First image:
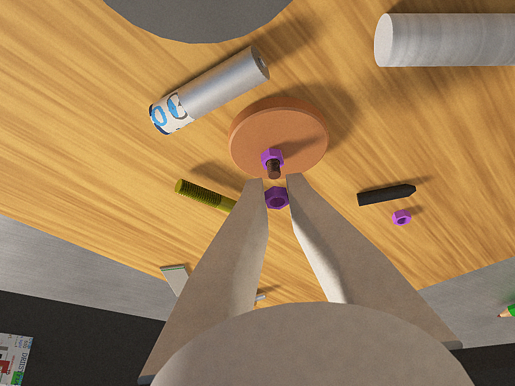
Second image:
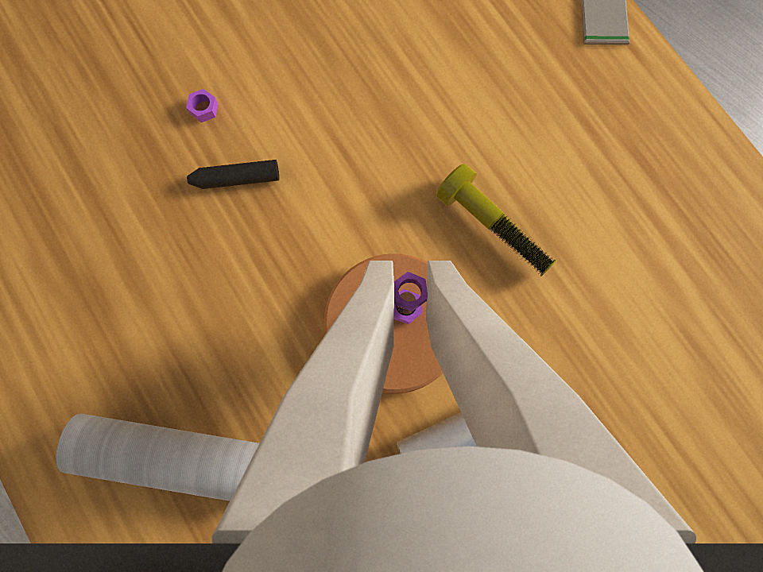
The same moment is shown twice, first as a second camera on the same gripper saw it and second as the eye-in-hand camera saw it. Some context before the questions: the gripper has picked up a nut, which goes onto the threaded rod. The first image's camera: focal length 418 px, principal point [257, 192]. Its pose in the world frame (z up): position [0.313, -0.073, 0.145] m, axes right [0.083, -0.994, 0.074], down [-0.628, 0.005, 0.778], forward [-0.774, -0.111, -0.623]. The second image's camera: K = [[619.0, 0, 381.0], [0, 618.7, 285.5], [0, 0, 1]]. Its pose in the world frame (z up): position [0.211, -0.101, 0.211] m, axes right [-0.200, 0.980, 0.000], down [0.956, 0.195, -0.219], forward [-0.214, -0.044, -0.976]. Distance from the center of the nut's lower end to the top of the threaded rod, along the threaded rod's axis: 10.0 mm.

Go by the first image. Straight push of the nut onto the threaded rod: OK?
Yes. It's lined up and straight, so push it straight on.
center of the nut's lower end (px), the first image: [276, 193]
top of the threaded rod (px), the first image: [274, 175]
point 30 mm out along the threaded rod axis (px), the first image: [281, 231]
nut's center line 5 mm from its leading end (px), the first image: [277, 202]
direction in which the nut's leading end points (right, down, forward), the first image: [-0.07, -0.78, 0.62]
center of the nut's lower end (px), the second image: [409, 293]
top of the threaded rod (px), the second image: [407, 300]
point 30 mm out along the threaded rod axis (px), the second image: [411, 278]
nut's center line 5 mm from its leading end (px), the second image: [410, 290]
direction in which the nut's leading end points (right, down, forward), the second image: [0.00, 0.22, 0.98]
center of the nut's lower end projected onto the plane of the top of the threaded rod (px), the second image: [408, 300]
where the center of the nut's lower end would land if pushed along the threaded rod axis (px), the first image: [273, 175]
